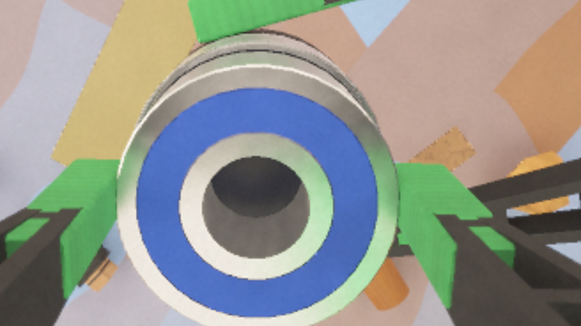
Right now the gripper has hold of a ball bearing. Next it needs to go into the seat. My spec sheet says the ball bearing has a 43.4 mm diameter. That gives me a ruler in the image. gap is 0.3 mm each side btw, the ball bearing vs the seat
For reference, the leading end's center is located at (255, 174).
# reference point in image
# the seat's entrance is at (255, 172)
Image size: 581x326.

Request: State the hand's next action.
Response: It's lined up and straight, so slide it straight in.
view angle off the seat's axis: 15°
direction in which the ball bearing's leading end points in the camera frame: [0.05, -0.29, 0.96]
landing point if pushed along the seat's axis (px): (255, 172)
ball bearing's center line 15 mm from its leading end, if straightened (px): (255, 199)
